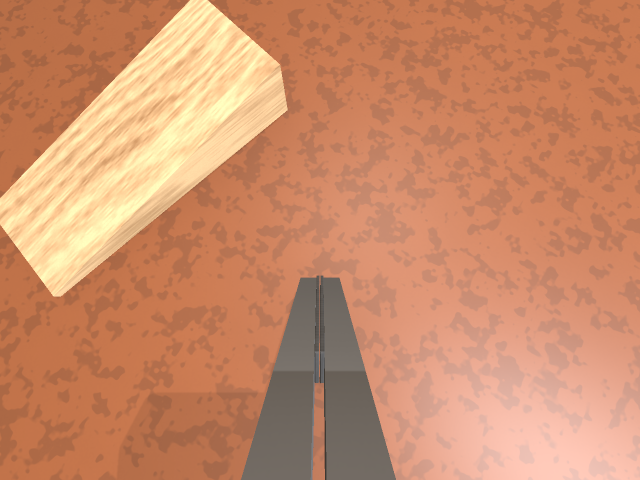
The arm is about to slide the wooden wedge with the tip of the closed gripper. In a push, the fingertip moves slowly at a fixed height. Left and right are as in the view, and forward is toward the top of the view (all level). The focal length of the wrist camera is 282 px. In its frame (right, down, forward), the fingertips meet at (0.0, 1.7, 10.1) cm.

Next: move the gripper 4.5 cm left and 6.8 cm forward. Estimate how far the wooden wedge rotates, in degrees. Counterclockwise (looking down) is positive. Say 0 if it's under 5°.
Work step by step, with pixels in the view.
The push goes from (319, 287) to (210, 120).
In the view, it goes mostly up.
The center of mass is at (167, 124).
The push's line passes right of the center of mass.
Pushing up, right of the center of mass, turns it counterclockwise.
Answer: 14

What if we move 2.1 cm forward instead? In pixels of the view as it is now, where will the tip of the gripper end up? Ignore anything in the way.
(319, 231)

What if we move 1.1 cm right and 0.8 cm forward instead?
(349, 266)

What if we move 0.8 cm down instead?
(319, 289)

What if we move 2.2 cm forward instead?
(319, 228)

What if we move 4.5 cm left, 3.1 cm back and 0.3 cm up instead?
(179, 386)
